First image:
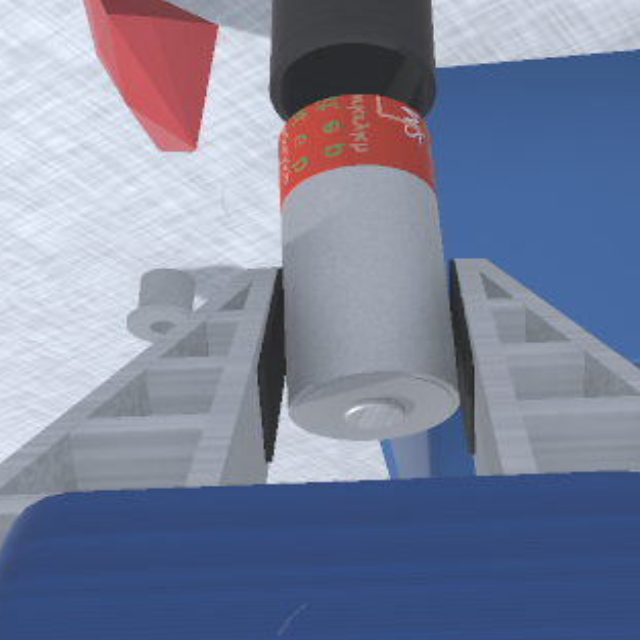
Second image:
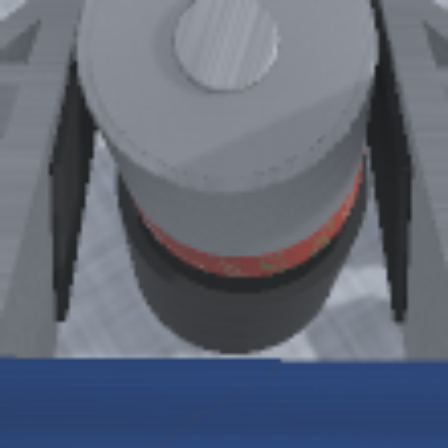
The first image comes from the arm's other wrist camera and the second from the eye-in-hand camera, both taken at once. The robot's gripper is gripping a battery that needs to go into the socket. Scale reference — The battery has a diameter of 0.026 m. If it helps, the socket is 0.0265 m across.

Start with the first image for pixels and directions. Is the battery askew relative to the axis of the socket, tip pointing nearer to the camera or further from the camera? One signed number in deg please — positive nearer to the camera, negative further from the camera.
0
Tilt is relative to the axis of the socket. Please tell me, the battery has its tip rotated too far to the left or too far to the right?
Too far to the left.
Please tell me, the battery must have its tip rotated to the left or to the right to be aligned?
To the right.
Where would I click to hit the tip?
(353, 141)
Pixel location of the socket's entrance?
(352, 93)
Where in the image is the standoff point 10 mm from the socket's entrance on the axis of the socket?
(353, 139)
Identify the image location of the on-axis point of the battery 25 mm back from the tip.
(363, 265)
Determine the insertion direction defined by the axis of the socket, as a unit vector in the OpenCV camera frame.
[-0.01, -0.87, 0.50]
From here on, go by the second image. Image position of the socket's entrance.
(242, 180)
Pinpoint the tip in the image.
(244, 161)
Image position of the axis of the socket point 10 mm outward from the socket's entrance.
(244, 163)
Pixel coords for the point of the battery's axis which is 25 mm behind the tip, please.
(236, 110)
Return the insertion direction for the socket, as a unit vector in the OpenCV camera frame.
[0.00, 0.28, 0.96]
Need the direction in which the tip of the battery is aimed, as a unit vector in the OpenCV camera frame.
[0.05, 0.28, 0.96]
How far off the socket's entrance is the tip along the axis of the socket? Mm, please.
10.3 mm
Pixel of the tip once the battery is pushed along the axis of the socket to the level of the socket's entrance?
(242, 179)
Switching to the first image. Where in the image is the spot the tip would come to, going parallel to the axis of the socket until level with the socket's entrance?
(352, 93)
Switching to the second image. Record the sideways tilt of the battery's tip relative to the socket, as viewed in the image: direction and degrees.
Right, 3°
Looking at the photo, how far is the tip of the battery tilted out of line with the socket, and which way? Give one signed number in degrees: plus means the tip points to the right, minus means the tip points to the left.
3°
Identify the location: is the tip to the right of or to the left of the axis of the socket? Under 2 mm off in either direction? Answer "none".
none
